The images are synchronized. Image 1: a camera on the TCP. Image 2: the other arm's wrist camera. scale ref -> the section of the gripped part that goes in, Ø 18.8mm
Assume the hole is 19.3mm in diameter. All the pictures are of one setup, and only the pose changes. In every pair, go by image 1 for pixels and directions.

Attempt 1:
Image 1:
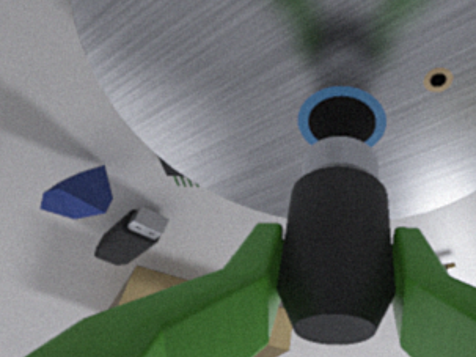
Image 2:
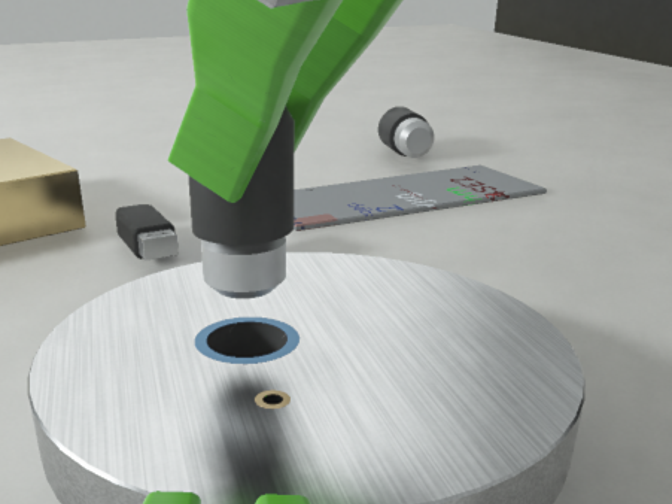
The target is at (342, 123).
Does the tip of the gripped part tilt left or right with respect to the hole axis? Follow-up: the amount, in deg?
0 deg

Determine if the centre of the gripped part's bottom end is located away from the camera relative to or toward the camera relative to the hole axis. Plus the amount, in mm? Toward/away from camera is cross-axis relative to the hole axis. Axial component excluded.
0 mm

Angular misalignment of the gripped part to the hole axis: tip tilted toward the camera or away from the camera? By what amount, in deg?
0 deg

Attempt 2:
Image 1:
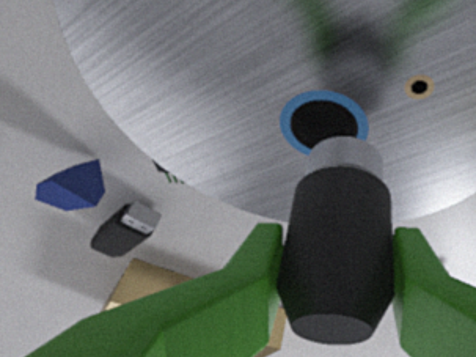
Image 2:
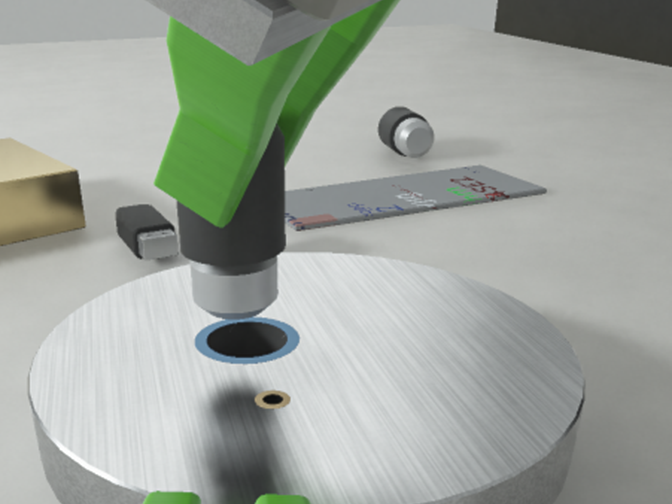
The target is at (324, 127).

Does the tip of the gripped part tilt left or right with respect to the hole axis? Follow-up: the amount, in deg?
left, 1 deg

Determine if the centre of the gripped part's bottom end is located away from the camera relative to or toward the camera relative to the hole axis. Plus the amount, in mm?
toward, 1 mm

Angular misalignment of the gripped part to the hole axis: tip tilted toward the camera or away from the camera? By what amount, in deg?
0 deg

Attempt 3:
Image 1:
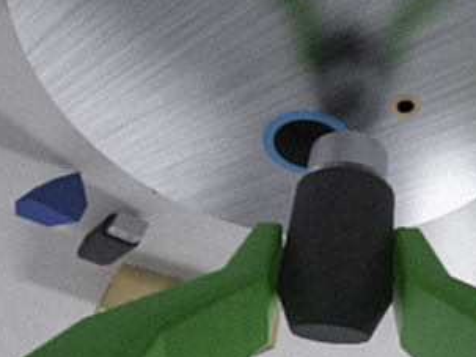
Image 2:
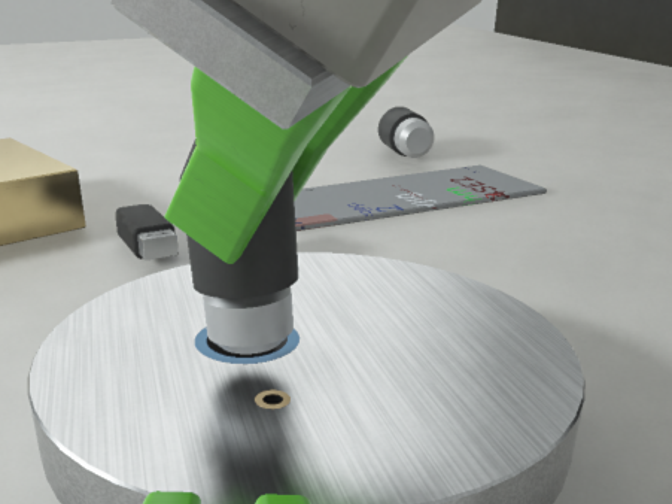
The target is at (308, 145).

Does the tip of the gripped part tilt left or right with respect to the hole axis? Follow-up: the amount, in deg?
right, 2 deg

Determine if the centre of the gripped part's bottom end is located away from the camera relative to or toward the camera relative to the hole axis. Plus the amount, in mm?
toward, 7 mm

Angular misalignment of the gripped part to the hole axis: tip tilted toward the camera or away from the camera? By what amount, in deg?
toward, 5 deg

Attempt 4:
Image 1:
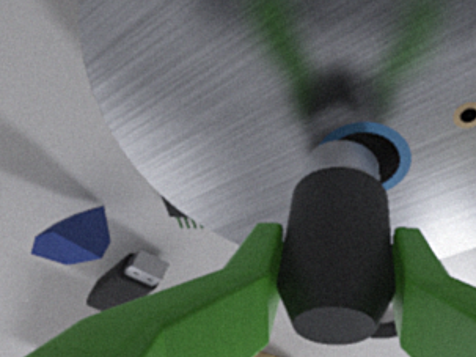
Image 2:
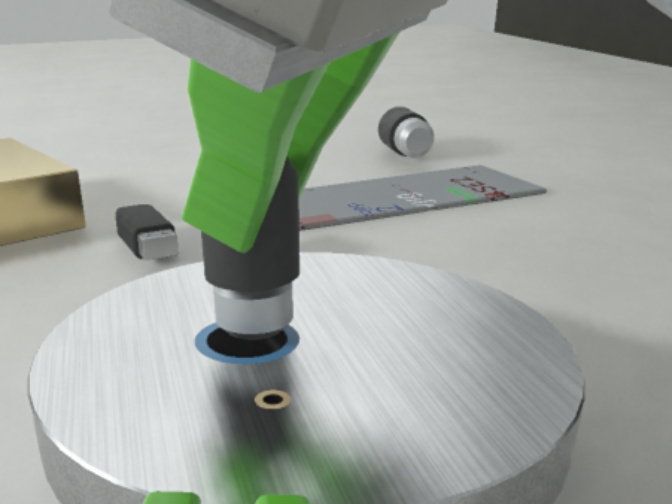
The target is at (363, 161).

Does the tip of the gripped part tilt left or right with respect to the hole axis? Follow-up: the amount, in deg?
right, 1 deg

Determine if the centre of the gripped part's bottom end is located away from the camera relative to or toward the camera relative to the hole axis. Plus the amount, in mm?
0 mm

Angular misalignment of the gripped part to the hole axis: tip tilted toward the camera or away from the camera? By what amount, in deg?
toward, 1 deg

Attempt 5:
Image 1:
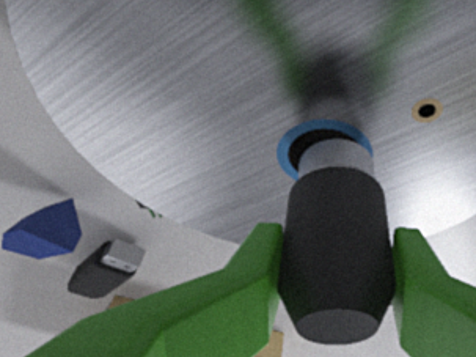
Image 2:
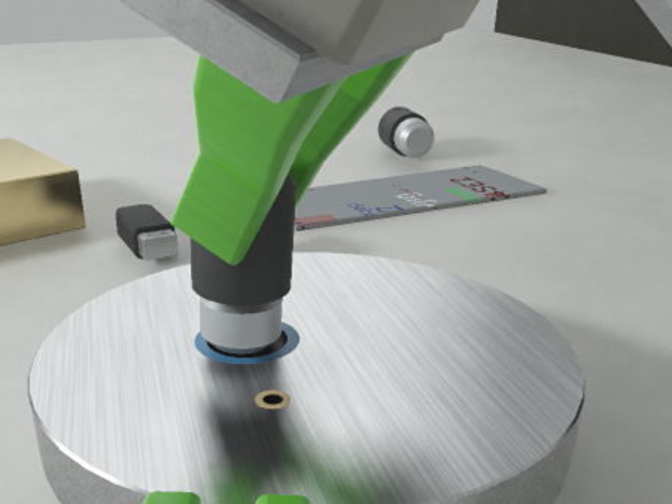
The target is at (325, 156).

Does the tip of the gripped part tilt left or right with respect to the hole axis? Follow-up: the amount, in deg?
0 deg

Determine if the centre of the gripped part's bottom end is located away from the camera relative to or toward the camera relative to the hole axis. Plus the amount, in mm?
0 mm

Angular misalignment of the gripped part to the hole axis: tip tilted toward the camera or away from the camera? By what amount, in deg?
away, 3 deg

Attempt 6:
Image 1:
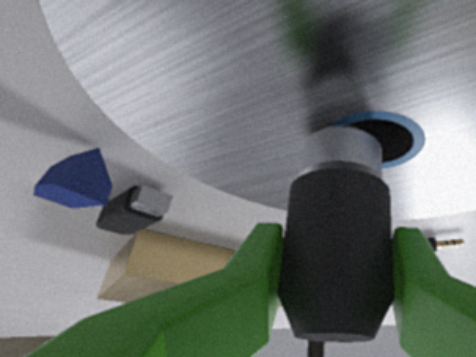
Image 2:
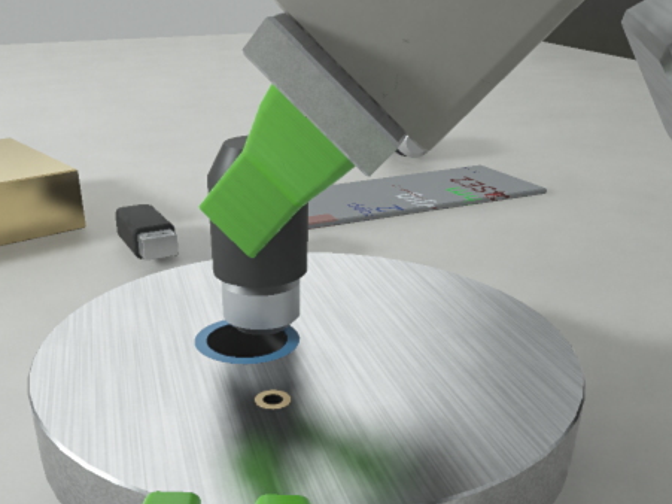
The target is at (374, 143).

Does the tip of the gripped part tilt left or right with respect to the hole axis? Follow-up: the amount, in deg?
0 deg

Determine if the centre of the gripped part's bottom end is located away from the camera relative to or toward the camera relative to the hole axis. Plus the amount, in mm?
toward, 1 mm

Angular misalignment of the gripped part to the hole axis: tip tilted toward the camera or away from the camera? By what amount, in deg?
0 deg
